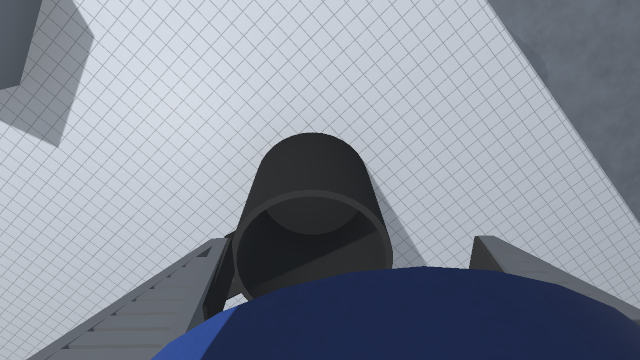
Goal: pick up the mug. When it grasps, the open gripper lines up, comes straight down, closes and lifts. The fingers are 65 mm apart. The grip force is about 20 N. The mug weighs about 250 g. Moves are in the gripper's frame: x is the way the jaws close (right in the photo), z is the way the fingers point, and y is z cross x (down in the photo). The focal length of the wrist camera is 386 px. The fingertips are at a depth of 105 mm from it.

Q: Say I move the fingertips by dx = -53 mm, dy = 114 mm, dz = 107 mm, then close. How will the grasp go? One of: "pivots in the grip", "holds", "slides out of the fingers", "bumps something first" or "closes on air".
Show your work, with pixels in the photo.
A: Open fingertips: (198, 309) and (299, 308)
Their height above the table: 66 mm
Way in: clear.
Between the pads: nothing. They close 9 mm to the side of it.
Answer: closes on air

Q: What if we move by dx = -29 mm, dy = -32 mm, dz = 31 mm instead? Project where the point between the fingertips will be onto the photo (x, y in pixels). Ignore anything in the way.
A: (255, 110)

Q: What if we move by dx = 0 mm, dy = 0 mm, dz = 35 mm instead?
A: (343, 197)

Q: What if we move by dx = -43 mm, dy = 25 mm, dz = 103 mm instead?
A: (254, 184)

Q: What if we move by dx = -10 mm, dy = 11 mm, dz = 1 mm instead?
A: (315, 285)

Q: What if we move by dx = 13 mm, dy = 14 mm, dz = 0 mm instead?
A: (396, 293)

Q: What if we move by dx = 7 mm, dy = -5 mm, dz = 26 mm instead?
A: (368, 194)
